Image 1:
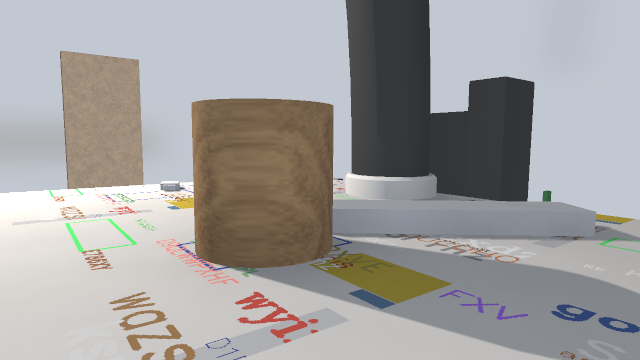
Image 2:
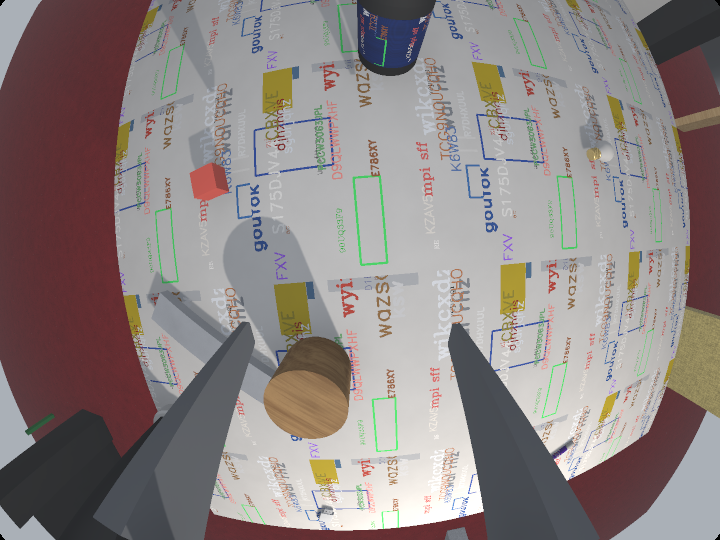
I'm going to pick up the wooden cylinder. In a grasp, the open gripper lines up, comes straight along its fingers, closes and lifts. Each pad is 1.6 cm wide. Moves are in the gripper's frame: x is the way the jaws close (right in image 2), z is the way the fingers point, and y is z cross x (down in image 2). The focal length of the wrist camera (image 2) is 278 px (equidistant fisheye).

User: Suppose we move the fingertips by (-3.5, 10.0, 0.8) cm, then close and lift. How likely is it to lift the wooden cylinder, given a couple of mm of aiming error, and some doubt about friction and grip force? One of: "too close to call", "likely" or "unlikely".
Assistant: unlikely

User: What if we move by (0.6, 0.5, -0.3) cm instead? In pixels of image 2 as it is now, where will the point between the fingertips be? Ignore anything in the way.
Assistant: (361, 346)

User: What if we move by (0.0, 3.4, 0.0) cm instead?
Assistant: (351, 378)

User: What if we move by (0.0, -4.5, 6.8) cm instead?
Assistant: (352, 212)

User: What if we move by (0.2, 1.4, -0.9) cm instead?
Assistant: (352, 367)
